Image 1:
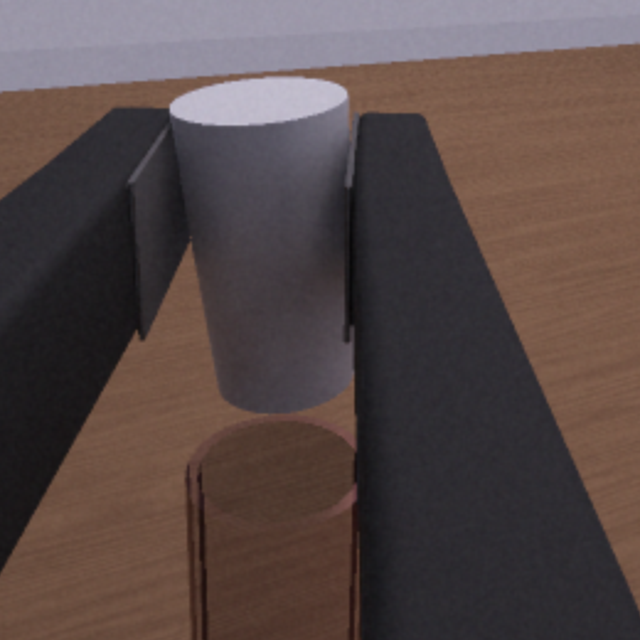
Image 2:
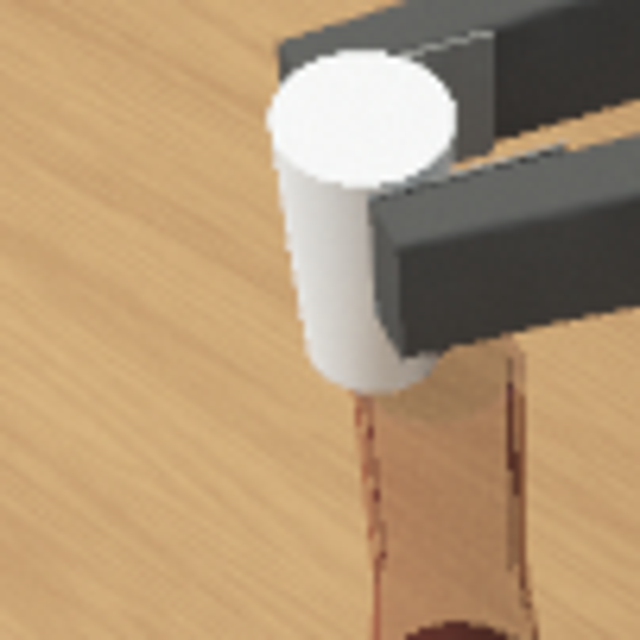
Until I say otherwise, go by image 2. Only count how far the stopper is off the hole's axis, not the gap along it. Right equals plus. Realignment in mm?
8.8 mm

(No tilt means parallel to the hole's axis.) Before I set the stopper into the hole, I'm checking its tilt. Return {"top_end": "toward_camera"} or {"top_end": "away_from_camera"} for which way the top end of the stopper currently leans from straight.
{"top_end": "toward_camera"}

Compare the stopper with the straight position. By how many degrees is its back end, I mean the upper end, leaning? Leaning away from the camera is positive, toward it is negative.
-5°

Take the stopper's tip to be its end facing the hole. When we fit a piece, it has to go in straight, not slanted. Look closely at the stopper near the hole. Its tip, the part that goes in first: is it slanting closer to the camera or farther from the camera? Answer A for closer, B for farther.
B

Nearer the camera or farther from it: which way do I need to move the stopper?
Farther from it.

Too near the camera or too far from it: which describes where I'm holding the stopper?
Too near the camera.
